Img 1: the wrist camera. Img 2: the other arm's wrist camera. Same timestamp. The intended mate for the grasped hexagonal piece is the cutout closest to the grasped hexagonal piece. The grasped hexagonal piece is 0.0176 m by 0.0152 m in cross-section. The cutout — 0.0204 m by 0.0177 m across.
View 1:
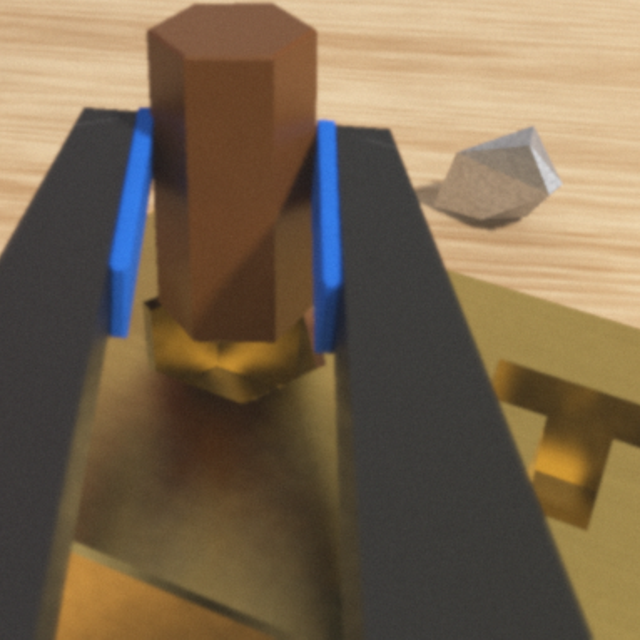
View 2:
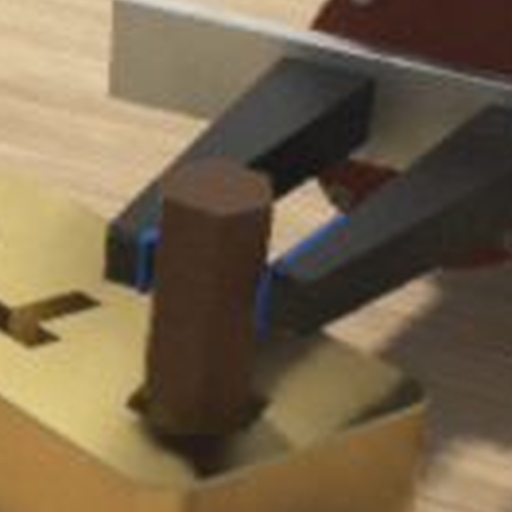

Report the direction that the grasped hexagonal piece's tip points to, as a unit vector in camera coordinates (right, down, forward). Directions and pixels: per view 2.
[-0.10, 0.81, 0.58]
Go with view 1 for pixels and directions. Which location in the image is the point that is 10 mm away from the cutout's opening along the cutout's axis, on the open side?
[237, 261]
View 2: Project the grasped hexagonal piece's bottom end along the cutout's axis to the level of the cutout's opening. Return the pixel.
[193, 405]
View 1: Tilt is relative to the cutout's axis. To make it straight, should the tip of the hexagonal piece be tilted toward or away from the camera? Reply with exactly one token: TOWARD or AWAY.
AWAY
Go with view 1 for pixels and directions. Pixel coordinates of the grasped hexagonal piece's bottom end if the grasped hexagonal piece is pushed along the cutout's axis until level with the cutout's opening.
[235, 327]
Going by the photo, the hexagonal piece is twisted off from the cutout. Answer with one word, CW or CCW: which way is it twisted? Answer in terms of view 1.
CCW
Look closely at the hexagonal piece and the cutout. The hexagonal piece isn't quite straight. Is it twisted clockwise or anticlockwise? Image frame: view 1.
anticlockwise
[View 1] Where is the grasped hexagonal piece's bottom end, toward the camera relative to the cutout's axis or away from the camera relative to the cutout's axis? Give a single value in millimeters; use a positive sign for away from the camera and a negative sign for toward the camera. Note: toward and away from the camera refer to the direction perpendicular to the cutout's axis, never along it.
1.0
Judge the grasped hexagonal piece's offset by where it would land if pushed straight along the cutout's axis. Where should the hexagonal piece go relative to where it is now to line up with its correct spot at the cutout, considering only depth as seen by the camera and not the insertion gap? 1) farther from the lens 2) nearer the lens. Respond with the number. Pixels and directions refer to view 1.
2
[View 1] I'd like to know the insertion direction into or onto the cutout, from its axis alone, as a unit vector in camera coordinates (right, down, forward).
[-0.04, 0.88, 0.47]
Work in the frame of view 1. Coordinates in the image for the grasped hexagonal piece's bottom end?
[236, 304]
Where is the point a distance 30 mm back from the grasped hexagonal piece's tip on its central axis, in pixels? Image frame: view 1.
[231, 57]
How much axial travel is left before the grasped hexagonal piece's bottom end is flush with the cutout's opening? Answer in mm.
3.2 mm
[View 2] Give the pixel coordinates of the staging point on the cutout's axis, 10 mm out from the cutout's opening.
[203, 342]
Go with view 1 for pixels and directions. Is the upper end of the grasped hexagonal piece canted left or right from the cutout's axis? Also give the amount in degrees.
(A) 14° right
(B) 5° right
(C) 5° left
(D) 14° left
C
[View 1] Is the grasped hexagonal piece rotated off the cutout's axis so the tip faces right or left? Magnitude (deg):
right, 5°
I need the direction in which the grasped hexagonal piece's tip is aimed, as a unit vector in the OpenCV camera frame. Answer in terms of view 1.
[0.03, 0.93, 0.38]
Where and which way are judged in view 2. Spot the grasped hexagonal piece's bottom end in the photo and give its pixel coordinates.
[195, 385]
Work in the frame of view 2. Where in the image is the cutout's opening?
[198, 403]
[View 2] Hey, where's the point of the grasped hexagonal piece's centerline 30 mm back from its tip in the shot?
[215, 207]
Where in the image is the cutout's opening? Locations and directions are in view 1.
[232, 332]
